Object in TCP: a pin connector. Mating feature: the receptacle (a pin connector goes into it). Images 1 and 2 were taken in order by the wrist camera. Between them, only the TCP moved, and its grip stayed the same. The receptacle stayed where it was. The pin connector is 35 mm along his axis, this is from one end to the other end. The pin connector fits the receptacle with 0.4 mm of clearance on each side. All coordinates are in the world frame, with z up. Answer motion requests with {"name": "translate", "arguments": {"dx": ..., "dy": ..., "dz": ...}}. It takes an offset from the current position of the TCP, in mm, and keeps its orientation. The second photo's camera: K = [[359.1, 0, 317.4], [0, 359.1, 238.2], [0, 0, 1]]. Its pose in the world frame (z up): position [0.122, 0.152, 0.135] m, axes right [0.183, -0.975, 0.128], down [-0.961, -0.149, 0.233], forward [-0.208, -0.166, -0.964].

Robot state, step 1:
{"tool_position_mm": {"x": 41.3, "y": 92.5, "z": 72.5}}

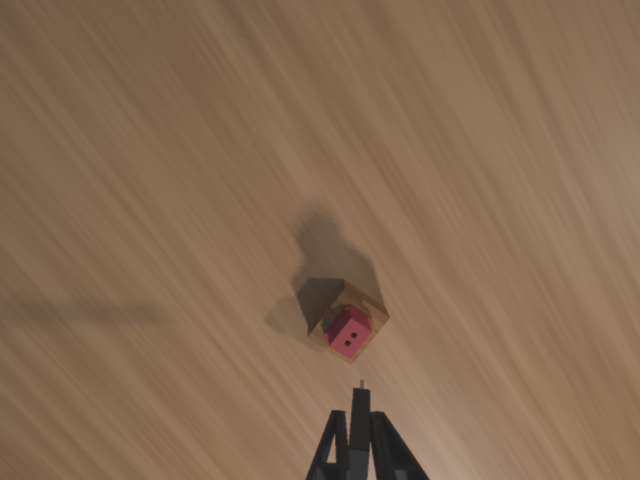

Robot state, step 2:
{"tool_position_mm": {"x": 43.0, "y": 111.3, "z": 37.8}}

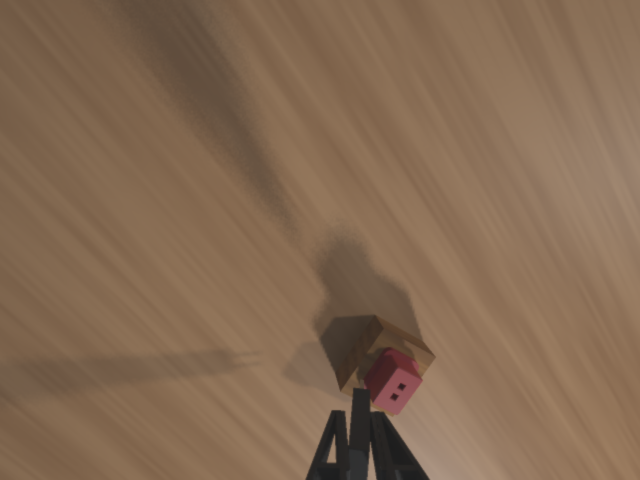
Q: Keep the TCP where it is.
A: {"name": "translate", "arguments": {"dx": 0.0, "dy": 0.0, "dz": 0.0}}
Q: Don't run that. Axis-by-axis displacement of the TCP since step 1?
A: {"x": 1.7, "y": 18.8, "z": -34.7}
